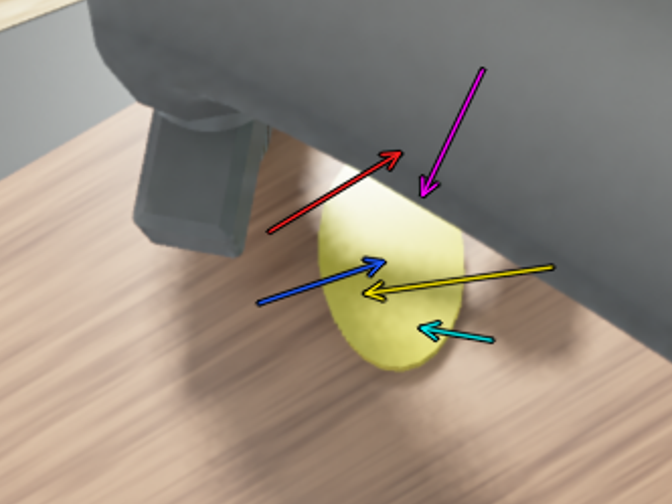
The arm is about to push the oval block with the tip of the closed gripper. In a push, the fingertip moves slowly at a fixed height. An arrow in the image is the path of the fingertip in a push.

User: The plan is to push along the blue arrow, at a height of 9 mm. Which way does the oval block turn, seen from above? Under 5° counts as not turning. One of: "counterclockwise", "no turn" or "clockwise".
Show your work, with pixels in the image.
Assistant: The push goes from (259, 303) to (382, 262).
In the image, it goes mostly right.
The center of mass is at (391, 259).
The push's line passes through the center of mass.
Pushing right, through the center of mass, slides it with almost no turn.
Answer: no turn
